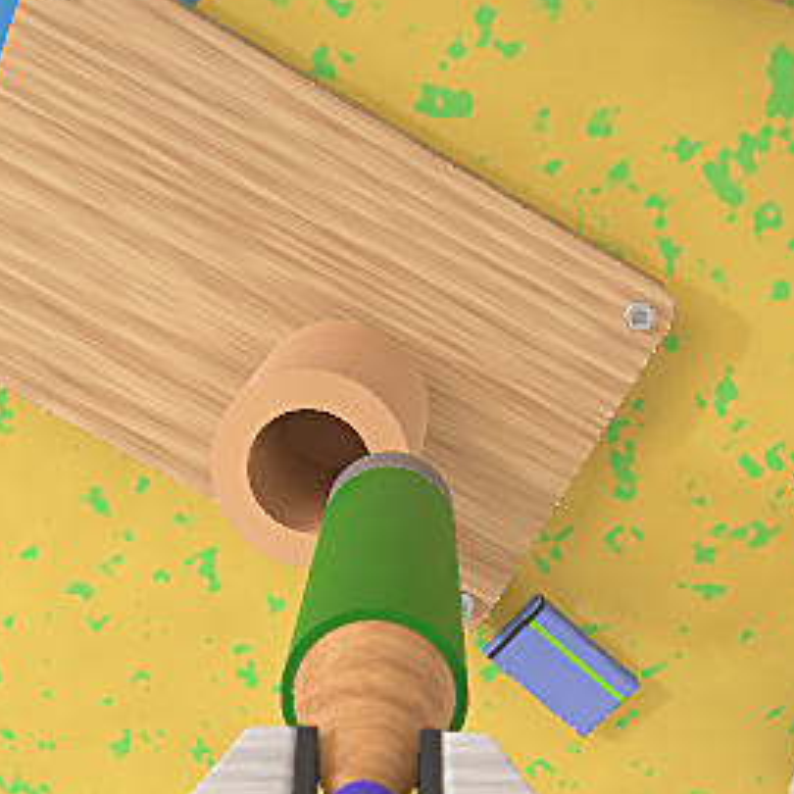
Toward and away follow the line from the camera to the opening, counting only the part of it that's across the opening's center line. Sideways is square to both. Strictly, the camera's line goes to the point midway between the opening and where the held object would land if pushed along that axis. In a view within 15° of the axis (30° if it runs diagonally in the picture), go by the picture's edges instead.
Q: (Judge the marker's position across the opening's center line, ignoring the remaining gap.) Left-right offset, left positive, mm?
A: -13.5 mm

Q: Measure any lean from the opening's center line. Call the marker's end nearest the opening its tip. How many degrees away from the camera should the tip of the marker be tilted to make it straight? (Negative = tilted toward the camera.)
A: -5.2°

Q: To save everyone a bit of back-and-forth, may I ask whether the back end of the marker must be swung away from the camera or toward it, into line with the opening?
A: Away

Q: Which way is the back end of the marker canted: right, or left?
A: It's canted right.

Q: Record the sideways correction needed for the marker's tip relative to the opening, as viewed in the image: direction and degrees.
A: Right, 2.4°
